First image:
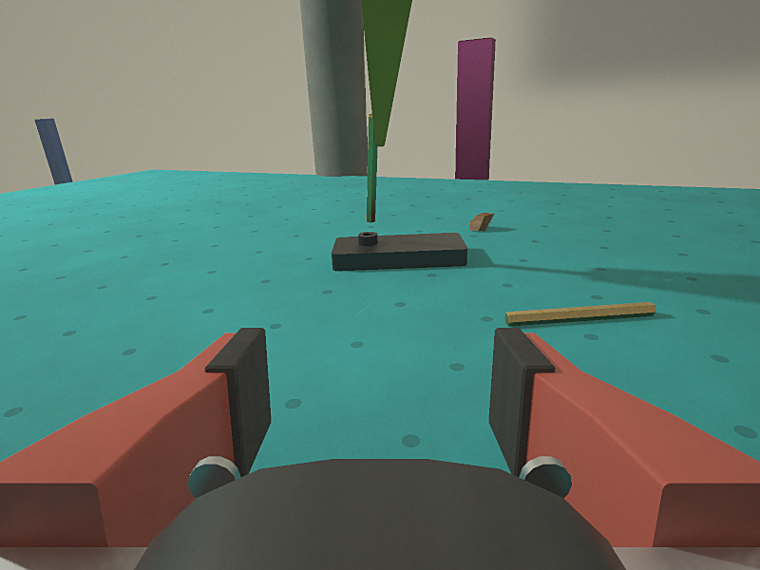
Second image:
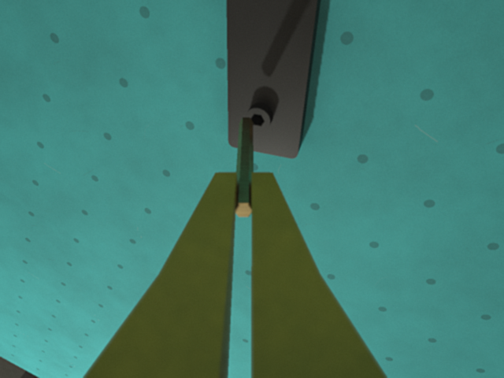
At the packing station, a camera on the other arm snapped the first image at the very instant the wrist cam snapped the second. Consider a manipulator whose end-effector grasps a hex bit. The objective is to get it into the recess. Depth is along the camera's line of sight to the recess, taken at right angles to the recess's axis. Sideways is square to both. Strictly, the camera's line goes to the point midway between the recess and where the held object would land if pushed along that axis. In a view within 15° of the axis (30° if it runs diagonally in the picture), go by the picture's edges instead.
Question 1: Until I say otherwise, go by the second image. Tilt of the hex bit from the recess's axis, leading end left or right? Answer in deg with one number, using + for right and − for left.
-13

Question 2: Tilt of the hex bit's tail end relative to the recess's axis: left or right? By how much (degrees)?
right, 13 degrees

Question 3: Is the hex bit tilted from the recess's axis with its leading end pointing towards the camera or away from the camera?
away

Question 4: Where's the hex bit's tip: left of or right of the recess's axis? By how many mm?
left, 3.7 mm

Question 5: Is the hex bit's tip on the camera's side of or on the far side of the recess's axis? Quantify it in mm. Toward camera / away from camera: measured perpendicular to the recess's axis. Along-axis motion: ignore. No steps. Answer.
camera's side, 0.6 mm

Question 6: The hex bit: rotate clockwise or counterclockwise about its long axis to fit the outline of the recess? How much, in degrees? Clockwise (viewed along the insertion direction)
clockwise, 2 degrees

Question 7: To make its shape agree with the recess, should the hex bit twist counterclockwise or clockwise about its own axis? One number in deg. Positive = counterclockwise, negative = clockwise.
-2
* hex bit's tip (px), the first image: (370, 220)
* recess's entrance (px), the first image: (367, 234)
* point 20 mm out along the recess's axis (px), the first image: (365, 201)
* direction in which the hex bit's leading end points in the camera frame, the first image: [-0.04, 0.78, 0.63]
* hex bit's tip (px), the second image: (246, 122)
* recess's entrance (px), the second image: (257, 120)
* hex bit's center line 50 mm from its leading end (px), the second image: (244, 186)
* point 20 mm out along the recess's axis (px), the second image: (243, 142)
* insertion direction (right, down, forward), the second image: [0.29, -0.59, 0.75]
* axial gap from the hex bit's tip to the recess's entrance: 7.5 mm
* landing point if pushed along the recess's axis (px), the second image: (251, 114)
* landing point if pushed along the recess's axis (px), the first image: (371, 232)

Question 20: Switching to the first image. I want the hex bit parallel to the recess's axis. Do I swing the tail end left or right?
left

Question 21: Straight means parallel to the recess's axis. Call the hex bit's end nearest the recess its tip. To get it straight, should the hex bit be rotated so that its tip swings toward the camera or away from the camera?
Toward the camera

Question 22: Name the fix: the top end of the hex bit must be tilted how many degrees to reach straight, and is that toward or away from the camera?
17 degrees away from the camera
